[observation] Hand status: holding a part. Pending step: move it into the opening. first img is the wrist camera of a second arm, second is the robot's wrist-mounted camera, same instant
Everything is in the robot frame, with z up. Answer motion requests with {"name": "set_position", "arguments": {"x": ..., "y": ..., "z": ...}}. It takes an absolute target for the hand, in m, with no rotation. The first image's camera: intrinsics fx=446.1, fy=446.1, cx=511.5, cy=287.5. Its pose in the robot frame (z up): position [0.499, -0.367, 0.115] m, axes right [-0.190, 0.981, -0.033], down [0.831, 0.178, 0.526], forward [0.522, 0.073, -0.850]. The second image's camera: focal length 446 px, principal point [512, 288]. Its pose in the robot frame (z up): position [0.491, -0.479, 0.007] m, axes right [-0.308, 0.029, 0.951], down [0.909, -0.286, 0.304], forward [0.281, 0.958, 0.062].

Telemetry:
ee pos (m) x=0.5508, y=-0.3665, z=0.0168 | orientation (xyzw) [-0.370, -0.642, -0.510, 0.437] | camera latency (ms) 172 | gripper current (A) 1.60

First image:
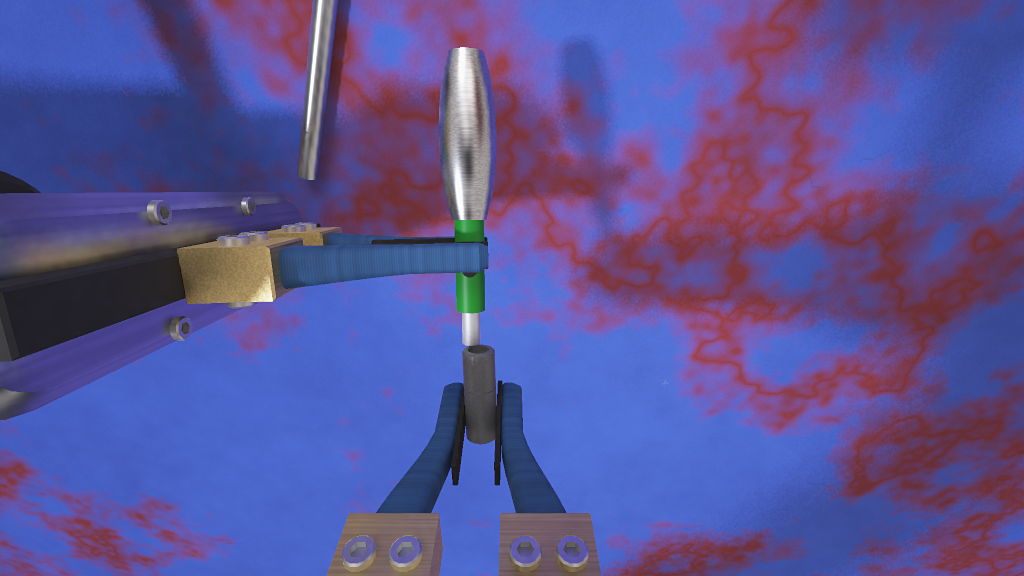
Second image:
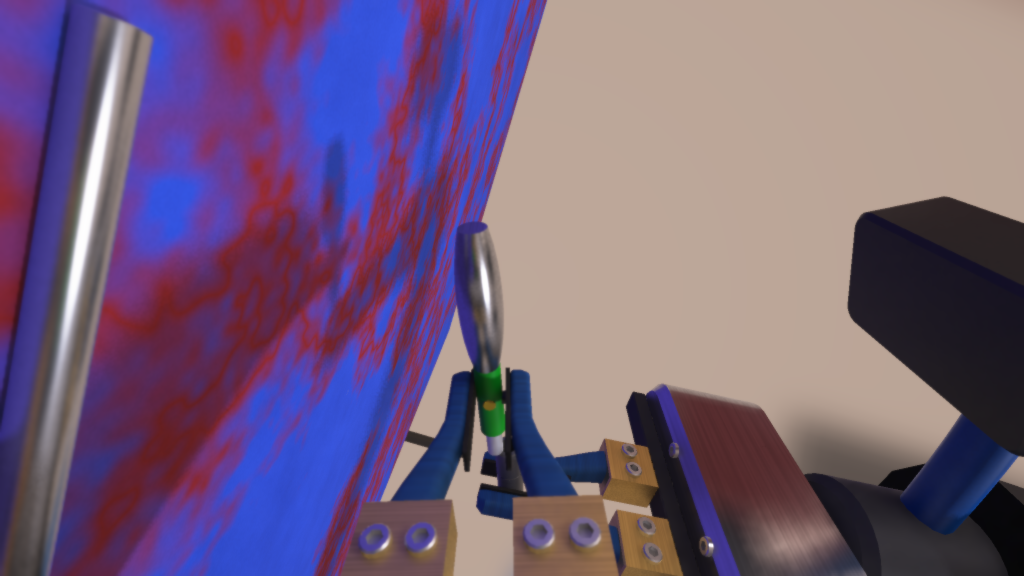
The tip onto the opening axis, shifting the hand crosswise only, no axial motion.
{"name": "set_position", "arguments": {"x": 0.5492, "y": -0.3646, "z": 0.0201}}
